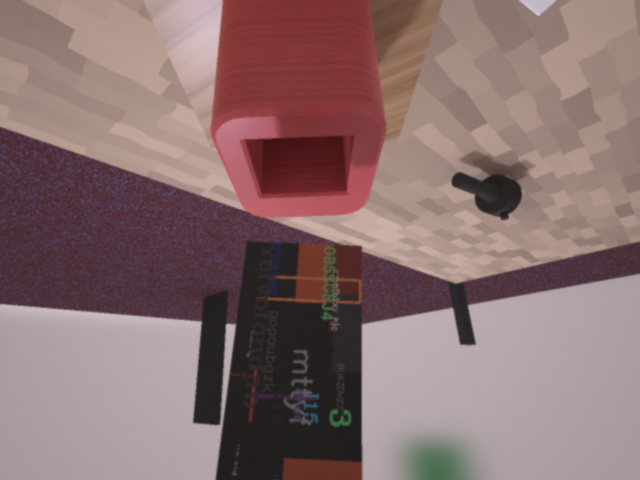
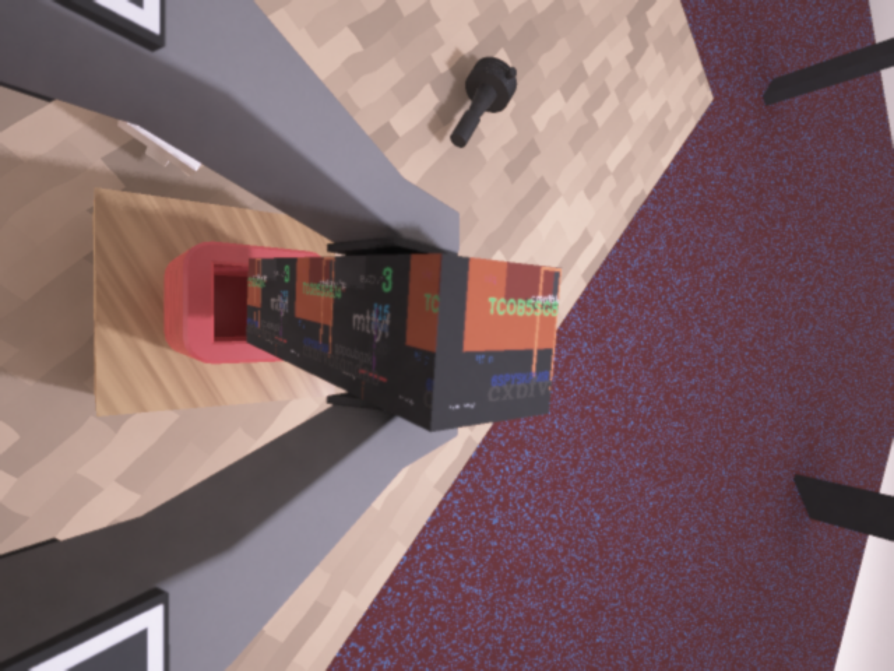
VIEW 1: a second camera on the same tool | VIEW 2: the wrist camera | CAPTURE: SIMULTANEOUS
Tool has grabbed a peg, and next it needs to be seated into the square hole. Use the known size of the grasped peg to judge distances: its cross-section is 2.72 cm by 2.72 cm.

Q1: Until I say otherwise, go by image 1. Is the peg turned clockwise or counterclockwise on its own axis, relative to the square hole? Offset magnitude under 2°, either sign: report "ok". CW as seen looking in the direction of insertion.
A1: ok
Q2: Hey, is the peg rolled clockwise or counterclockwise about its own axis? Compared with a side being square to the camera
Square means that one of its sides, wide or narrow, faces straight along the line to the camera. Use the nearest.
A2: counterclockwise
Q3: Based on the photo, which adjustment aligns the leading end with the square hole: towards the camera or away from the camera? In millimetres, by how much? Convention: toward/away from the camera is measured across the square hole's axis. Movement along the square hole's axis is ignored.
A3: towards, 4.2 mm
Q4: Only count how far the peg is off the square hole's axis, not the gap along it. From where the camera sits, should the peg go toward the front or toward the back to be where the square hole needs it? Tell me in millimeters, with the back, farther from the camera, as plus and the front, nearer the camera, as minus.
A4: -4.2 mm
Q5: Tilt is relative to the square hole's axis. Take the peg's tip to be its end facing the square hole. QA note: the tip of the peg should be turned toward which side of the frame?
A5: Left
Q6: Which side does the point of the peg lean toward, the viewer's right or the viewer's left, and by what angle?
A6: The viewer's right, 5°
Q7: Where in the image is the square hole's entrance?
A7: (302, 171)
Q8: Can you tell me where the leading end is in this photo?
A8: (306, 261)
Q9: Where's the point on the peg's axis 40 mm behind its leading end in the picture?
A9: (296, 427)
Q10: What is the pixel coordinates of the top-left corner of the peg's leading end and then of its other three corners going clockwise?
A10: (246, 241), (361, 245), (352, 277), (264, 273)
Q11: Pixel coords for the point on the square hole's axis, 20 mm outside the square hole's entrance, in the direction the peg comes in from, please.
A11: (304, 234)
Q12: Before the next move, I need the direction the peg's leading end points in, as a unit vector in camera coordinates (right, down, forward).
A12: [0.04, -0.93, 0.37]
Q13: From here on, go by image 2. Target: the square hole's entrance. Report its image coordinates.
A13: (255, 304)
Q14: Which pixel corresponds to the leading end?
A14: (289, 302)
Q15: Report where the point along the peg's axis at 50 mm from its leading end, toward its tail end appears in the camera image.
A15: (356, 315)
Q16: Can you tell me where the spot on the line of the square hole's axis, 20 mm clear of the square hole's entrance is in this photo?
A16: (271, 302)
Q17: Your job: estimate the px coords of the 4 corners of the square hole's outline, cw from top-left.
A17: (214, 263), (292, 269), (291, 340), (214, 341)
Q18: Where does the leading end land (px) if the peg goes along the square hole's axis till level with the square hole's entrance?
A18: (266, 303)
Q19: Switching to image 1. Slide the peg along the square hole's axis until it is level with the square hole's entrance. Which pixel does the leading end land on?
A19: (303, 179)
